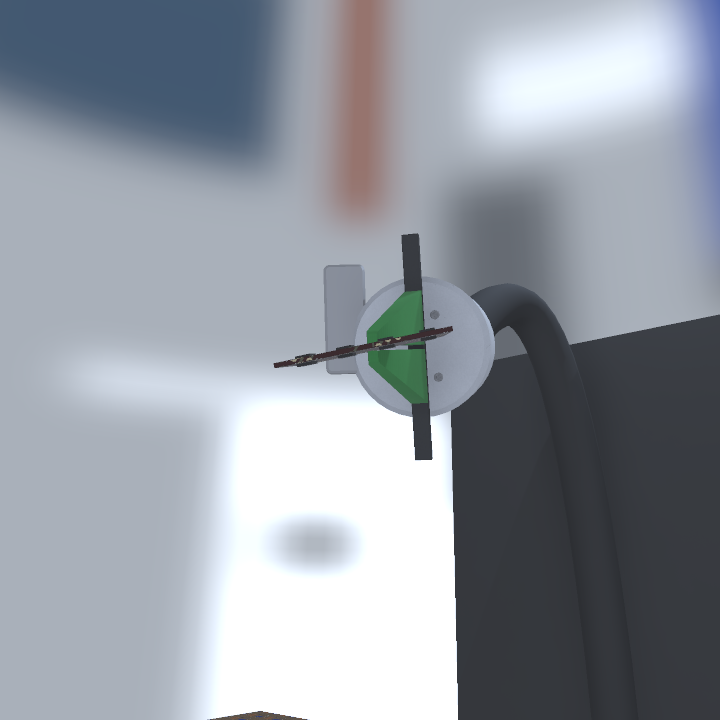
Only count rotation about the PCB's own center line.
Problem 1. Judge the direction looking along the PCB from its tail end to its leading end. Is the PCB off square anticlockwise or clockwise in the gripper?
Clockwise
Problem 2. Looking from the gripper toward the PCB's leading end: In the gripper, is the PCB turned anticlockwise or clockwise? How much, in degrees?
Clockwise, 8°
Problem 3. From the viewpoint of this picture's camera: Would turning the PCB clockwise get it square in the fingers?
Yes
